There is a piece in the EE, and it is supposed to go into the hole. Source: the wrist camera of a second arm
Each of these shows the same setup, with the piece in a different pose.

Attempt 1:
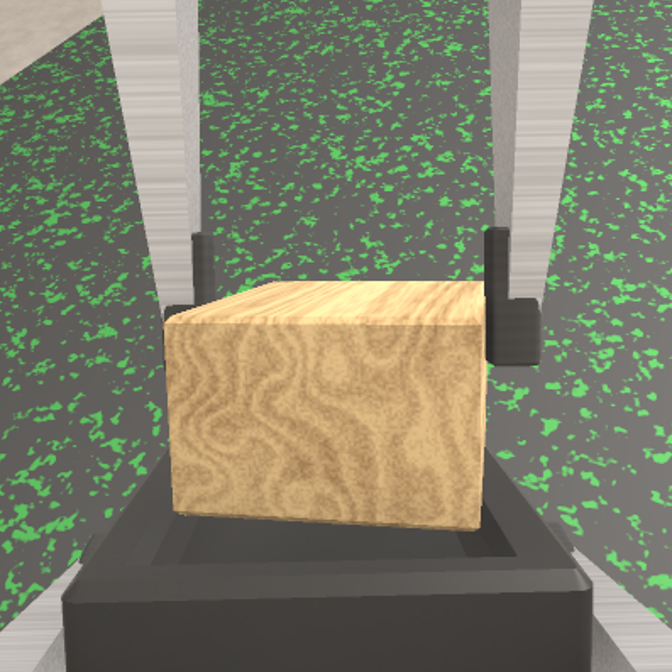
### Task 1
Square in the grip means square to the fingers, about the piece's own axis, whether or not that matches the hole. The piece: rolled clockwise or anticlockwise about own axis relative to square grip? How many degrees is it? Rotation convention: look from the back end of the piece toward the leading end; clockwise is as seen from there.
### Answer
clockwise, 12 degrees
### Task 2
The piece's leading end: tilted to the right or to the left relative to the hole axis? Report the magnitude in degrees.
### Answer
0 degrees
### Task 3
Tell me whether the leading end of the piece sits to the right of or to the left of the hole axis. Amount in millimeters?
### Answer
right, 5 mm
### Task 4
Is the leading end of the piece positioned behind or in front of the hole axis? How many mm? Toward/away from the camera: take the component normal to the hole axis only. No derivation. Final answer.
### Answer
0 mm
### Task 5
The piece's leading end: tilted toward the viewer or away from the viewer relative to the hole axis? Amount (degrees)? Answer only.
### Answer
away, 1 degree
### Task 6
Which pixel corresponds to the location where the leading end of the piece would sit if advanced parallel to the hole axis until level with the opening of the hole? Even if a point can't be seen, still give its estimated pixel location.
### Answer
(355, 485)
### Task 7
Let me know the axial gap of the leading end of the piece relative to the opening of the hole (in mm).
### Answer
4 mm

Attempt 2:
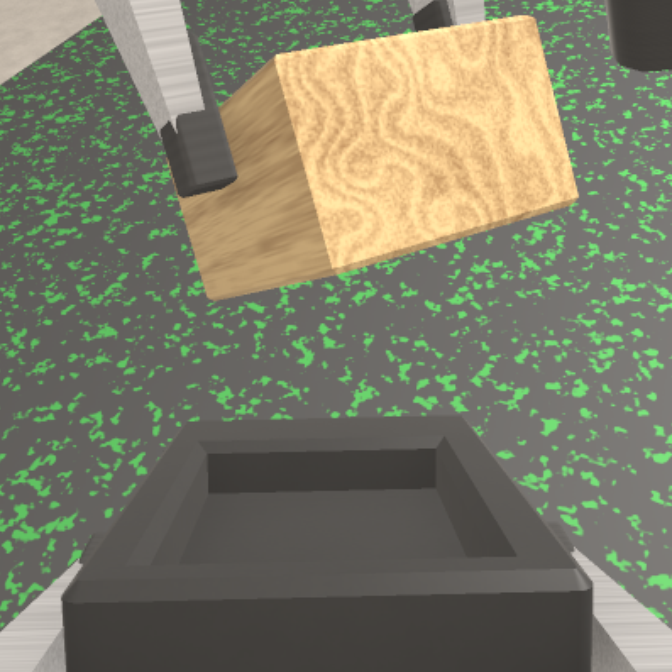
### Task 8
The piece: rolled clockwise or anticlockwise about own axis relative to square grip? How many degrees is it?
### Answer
0 degrees
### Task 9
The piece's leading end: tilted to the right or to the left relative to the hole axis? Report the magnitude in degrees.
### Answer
right, 14 degrees
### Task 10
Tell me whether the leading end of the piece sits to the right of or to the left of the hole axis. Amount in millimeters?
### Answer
right, 9 mm
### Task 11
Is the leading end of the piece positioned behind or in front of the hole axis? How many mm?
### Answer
behind, 4 mm
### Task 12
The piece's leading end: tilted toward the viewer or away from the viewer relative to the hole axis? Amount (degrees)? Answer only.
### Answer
toward, 1 degree
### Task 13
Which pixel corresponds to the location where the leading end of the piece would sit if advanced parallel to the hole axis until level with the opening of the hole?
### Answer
(375, 477)
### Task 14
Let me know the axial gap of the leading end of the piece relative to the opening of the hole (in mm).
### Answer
36 mm

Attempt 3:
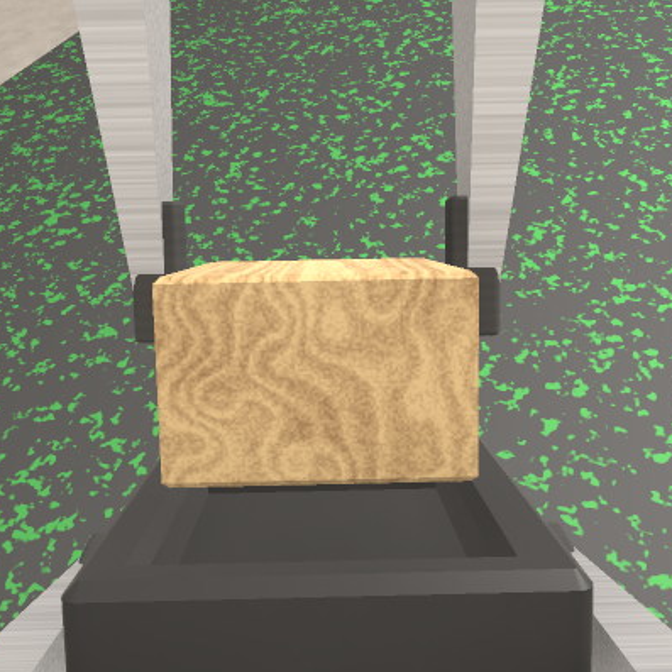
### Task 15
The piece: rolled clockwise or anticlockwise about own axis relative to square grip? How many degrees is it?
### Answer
0 degrees
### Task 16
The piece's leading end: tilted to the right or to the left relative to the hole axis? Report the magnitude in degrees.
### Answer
0 degrees
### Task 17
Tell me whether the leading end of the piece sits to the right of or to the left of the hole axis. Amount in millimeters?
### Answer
0 mm
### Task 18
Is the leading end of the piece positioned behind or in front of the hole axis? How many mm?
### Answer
0 mm
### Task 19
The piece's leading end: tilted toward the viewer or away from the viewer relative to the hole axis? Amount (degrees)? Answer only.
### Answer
0 degrees
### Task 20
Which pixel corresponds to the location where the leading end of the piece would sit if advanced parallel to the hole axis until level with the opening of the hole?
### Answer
(321, 485)
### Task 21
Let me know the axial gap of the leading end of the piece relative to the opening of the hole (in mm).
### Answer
8 mm
